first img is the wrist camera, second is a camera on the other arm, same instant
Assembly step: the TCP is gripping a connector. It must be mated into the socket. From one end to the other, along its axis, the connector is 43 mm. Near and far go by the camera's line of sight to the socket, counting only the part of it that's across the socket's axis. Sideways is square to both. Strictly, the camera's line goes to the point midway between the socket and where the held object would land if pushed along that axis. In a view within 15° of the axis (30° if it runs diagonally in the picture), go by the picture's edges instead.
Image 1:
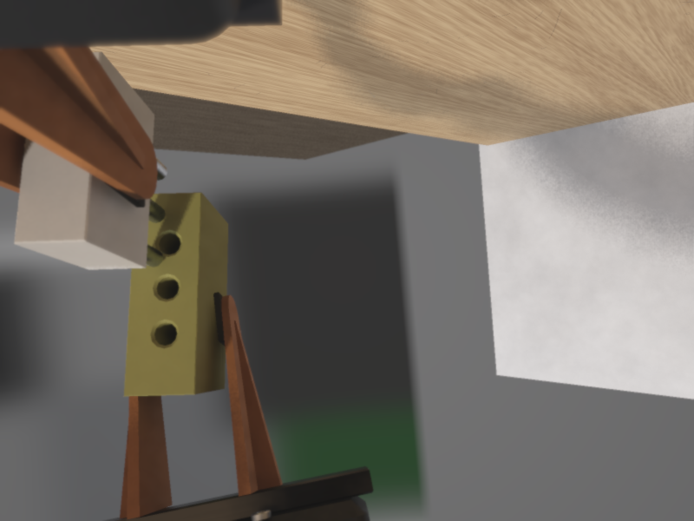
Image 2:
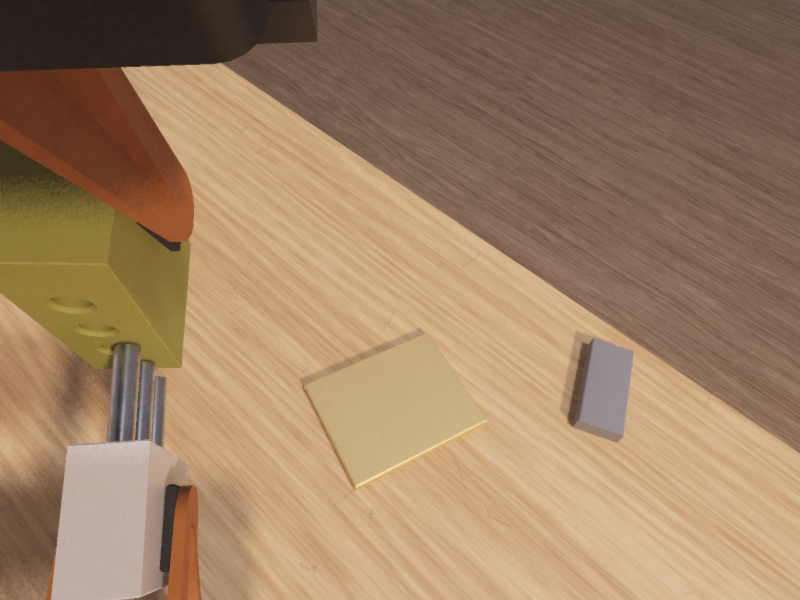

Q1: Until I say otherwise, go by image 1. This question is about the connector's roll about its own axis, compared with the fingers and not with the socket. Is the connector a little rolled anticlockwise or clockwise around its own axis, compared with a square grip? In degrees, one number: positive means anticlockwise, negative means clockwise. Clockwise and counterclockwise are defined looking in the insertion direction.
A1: 0.0
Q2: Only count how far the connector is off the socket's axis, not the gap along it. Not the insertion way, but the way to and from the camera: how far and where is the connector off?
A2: 13.4 mm too far from the camera
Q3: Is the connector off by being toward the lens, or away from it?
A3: Away from the lens, 13.4 mm.
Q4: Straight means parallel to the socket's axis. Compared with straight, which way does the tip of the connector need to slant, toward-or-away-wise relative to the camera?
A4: Away from the camera
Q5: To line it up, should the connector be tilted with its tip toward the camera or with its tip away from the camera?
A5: Tilt it 1.5° with its tip away from the camera.
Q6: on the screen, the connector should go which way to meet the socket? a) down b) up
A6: a
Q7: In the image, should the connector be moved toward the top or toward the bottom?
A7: Bottom
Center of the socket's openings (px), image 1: [166, 287]
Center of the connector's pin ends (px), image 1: [156, 214]
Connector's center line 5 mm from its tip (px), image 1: [148, 208]
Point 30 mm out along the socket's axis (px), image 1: [113, 264]
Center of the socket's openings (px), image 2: [96, 330]
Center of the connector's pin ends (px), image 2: [143, 364]
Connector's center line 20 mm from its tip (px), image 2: [137, 461]
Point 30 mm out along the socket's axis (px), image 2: [72, 507]
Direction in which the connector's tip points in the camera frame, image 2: [-0.09, -0.93, 0.35]
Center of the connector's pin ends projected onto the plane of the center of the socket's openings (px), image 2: [144, 360]
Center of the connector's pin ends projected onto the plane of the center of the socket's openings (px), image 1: [157, 215]
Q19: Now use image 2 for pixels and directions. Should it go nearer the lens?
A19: Yes
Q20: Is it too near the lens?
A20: No
